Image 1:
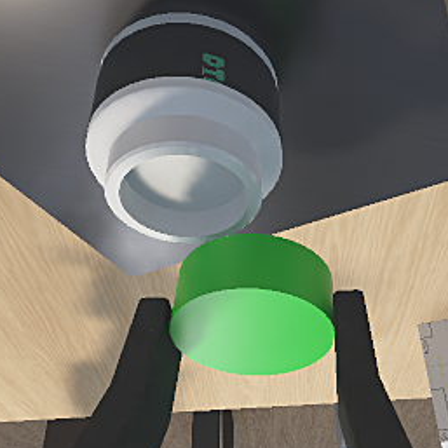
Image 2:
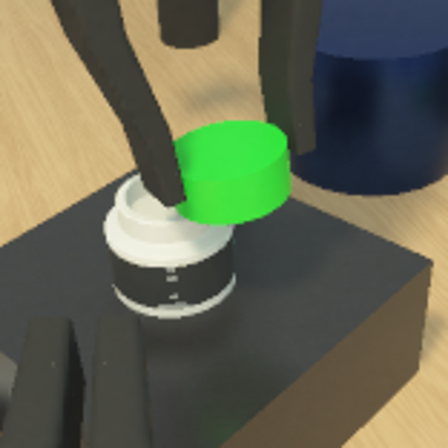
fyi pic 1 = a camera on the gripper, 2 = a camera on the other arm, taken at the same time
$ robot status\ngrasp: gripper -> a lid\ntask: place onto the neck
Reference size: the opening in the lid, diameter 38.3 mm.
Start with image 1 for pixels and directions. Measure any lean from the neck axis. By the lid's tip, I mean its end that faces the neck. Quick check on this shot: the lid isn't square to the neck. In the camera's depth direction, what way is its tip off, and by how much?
Away from the camera, 5°
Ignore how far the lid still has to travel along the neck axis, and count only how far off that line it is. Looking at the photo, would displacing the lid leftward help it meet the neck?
Yes
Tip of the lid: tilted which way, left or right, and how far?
5° to the right
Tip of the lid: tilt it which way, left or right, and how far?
5° to the left
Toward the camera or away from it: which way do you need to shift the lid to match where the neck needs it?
Toward
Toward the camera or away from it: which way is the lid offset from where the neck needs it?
Away
